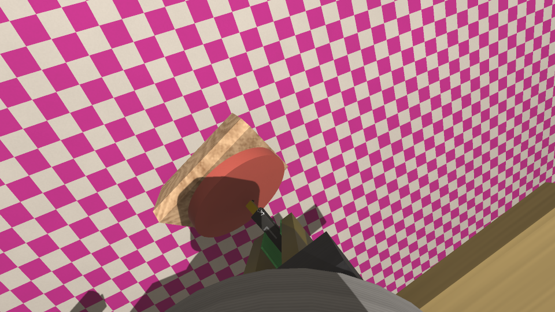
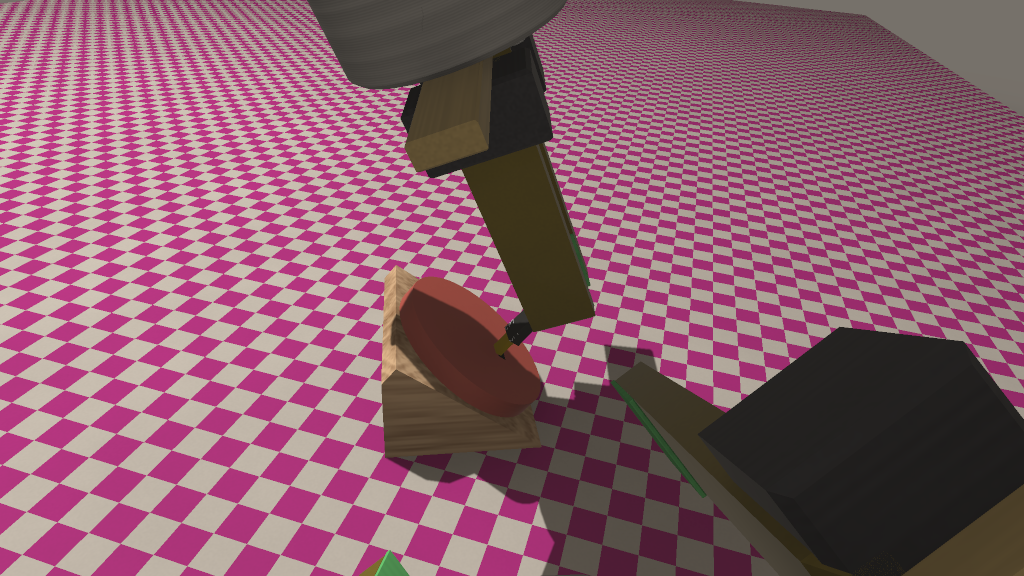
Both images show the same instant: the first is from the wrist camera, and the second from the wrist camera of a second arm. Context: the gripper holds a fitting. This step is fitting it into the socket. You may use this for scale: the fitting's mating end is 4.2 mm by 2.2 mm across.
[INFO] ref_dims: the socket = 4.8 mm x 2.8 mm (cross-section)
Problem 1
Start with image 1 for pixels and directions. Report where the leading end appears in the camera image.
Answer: (248, 203)
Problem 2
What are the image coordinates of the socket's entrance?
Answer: (250, 203)
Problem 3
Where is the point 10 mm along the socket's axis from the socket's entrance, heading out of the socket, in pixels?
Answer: (261, 216)
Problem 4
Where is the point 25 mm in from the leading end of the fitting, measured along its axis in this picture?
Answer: (278, 236)
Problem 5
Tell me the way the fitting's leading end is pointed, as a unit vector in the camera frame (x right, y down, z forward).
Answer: [-0.65, -0.59, 0.47]
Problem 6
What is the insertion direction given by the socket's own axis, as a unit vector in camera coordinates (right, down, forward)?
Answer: [-0.65, -0.59, 0.48]
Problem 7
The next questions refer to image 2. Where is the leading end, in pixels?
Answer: (497, 350)
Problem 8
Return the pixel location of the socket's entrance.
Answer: (500, 353)
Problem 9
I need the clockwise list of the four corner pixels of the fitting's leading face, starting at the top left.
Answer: (493, 345), (498, 347), (500, 355), (495, 353)
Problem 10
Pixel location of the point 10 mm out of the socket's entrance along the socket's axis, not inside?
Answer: (520, 334)
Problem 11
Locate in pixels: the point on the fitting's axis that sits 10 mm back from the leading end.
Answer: (516, 331)
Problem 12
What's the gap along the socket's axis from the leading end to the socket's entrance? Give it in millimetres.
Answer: 0.2 mm
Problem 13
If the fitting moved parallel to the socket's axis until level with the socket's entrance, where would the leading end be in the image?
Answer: (496, 350)
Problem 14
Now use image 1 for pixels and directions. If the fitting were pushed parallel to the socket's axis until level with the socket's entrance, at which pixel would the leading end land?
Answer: (248, 203)
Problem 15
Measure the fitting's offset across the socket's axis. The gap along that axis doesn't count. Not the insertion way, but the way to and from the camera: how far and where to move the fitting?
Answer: 1.9 mm farther from the camera
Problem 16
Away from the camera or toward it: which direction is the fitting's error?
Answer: Toward the camera.
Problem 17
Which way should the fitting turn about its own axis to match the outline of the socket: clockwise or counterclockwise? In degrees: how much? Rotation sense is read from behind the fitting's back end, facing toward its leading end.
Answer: Can't tell exactly from this view: probably between 23 degrees clockwise and 8 degrees counterclockwise. A closer look or another angle would help.
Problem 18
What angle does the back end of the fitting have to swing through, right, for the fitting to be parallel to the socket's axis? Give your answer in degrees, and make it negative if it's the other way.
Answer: 0
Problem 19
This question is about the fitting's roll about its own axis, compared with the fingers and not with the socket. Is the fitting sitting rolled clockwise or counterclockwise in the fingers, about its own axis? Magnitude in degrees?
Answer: Unclear from this view: somewhere between 2 degrees clockwise and 29 degrees counterclockwise. A closer look or another angle would help.
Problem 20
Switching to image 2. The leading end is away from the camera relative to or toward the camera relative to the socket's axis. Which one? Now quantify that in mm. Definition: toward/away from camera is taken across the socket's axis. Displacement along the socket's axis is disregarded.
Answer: toward, 1.1 mm
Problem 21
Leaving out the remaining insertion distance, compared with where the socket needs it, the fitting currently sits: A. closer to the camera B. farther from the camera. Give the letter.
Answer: A
